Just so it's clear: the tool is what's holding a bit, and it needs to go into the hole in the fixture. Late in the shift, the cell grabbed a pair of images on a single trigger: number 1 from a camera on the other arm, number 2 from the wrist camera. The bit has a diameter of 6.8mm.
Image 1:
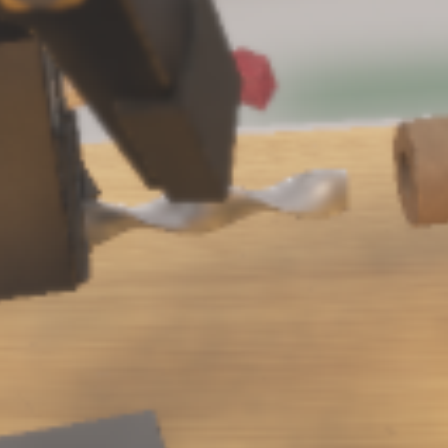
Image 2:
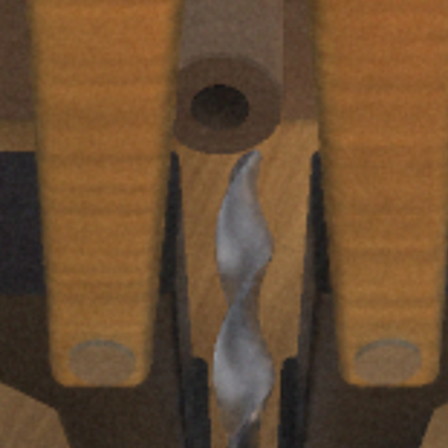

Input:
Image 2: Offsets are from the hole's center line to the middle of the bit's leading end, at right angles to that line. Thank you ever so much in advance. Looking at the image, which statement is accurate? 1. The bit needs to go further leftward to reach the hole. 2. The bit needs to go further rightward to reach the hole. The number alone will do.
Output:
1
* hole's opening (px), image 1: (405, 174)
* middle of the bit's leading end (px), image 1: (346, 190)
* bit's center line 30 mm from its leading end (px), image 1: (129, 218)
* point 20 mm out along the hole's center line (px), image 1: (265, 192)
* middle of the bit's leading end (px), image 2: (245, 170)
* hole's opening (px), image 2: (219, 108)
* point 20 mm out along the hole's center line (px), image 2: (217, 243)
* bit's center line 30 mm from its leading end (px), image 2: (244, 391)
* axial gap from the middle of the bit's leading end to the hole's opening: 9.0 mm
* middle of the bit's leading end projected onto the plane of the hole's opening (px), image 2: (245, 111)
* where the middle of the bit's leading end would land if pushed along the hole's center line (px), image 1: (410, 181)
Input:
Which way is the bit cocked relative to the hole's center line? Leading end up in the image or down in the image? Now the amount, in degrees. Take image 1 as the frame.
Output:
0°
